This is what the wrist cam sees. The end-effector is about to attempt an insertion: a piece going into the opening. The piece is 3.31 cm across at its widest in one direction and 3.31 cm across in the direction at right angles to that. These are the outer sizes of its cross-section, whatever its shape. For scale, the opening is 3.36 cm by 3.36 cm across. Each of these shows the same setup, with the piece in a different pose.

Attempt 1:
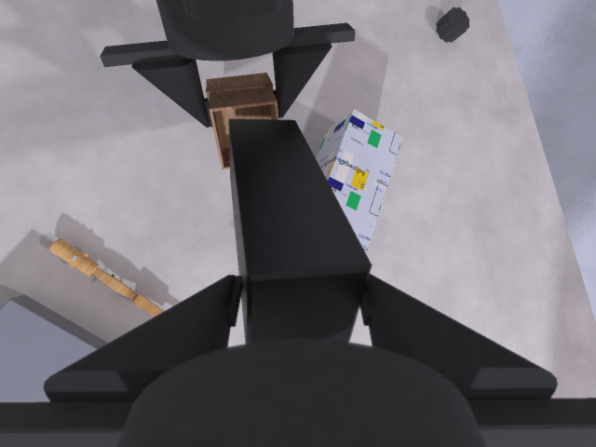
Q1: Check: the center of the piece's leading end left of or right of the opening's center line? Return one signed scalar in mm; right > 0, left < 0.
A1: 5
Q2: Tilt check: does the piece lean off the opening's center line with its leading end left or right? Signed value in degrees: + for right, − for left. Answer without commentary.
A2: 0
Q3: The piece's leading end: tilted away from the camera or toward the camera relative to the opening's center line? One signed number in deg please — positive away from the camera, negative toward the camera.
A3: 0
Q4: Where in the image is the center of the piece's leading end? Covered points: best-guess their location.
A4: (261, 149)
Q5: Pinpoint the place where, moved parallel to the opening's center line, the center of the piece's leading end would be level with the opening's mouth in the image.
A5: (257, 135)

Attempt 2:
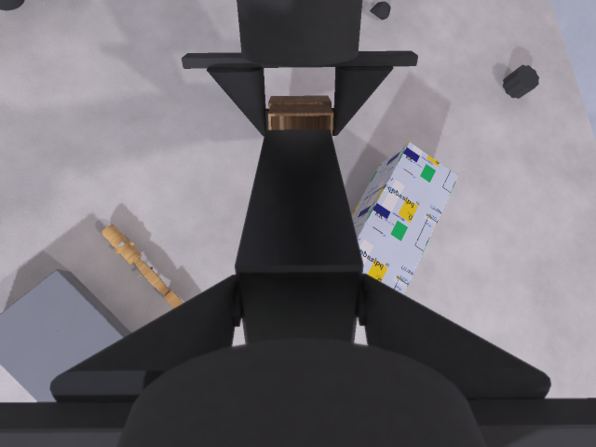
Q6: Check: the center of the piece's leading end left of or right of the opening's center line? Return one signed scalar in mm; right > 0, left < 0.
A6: -2
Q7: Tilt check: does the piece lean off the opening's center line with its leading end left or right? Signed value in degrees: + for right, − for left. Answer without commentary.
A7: 1
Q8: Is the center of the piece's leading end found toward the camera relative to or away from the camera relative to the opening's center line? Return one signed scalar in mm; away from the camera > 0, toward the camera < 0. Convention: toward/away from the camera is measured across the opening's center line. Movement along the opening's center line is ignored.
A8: 2
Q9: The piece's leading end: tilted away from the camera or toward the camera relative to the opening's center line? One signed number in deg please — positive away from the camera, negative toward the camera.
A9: -5
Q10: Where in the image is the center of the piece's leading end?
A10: (298, 158)
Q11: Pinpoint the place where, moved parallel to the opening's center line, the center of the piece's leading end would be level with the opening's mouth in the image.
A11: (297, 149)

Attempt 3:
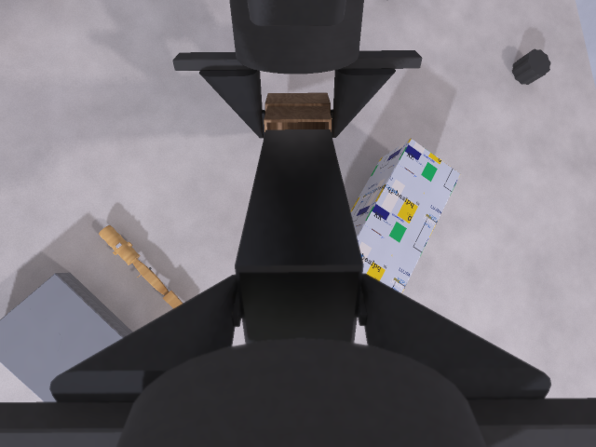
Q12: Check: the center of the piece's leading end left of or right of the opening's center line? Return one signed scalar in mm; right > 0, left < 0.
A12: 0
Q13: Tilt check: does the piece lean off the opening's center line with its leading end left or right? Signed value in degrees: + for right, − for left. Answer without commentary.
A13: 0
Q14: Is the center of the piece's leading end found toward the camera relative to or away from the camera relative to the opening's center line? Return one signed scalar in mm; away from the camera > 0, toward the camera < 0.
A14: 0
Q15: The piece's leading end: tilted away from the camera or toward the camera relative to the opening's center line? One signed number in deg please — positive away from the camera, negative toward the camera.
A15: 0
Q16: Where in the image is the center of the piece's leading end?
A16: (298, 158)
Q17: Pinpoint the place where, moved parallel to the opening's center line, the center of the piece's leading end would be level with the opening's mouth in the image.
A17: (298, 151)

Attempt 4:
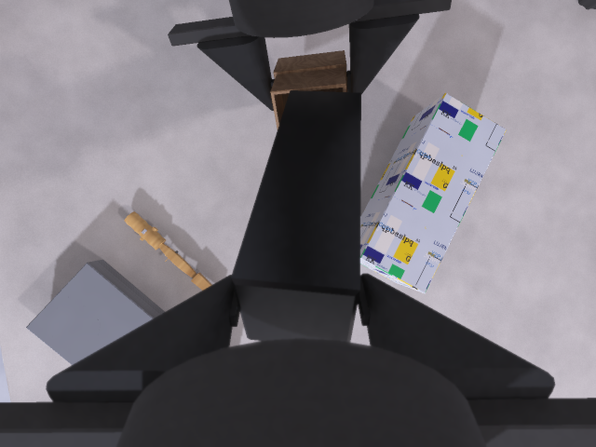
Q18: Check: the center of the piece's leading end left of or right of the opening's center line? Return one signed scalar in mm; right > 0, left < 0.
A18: 6
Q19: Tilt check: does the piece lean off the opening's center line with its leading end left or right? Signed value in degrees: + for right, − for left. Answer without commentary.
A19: 4
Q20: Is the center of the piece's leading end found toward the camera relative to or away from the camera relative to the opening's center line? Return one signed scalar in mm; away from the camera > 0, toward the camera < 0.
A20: -2
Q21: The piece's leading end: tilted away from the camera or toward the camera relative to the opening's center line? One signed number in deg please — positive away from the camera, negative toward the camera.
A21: -6
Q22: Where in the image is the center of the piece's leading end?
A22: (324, 122)
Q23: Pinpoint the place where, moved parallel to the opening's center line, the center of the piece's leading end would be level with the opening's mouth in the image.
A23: (324, 120)

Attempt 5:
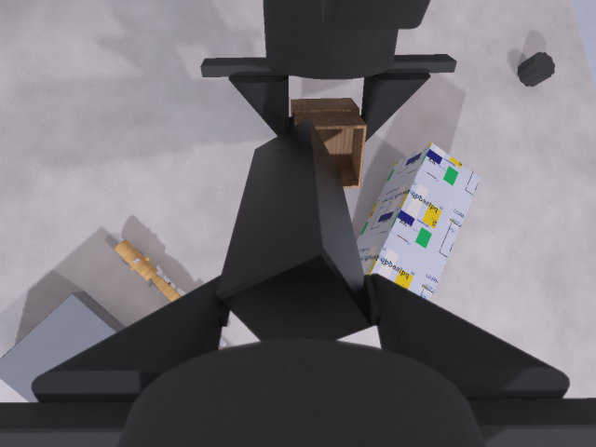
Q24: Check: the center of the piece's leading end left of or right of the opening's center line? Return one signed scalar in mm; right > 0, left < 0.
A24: -17
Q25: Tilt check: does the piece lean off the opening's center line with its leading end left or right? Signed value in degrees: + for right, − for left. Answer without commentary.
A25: 3
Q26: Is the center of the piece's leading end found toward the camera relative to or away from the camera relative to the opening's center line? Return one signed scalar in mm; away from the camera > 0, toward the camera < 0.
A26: -5
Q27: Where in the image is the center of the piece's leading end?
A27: (297, 158)
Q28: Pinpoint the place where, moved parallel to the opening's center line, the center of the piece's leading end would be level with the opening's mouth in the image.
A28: (297, 158)
